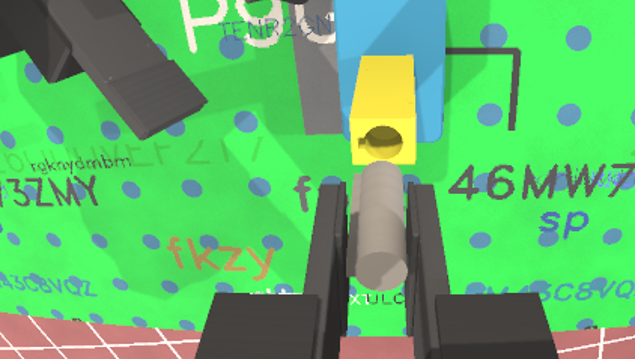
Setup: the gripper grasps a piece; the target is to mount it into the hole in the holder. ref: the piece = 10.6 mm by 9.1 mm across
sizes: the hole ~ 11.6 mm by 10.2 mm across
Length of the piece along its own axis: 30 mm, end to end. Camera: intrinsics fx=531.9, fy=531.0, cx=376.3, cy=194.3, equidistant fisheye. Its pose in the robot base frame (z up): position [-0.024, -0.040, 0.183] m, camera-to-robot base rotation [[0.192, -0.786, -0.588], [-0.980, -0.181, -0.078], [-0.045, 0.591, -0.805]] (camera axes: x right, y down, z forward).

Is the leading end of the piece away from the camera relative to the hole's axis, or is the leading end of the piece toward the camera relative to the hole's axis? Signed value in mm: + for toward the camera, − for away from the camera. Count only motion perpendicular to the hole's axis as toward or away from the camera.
4.4
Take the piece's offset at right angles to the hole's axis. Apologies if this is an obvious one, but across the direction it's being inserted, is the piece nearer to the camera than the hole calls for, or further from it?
nearer
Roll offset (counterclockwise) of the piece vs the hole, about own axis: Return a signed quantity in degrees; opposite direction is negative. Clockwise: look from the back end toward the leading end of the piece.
-2.0
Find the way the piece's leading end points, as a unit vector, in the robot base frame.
[-0.05, 0.02, -1.00]
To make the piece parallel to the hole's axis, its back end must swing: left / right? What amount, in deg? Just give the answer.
left, 1.8°
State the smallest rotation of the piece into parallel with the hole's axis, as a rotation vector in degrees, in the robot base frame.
[-1, -3, 0]
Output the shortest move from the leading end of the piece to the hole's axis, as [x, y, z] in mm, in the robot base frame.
[-4.4, -0.4, 0.0]
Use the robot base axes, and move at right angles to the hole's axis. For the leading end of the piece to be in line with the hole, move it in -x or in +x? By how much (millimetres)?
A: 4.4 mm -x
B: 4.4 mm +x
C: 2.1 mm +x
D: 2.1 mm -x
A
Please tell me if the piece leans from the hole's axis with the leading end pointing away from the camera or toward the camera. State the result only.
away
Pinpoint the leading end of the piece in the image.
(381, 178)
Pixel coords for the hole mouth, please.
(383, 142)
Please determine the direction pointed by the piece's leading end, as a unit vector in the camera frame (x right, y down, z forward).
[0.01, -0.55, 0.83]
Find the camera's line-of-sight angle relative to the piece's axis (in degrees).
31.9°
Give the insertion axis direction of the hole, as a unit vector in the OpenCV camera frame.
[0.05, -0.59, 0.81]
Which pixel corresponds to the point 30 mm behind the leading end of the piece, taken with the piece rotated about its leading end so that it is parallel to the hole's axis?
(375, 276)
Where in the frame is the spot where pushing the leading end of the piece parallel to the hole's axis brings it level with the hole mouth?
(385, 128)
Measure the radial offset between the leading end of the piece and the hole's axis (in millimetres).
4.4 mm
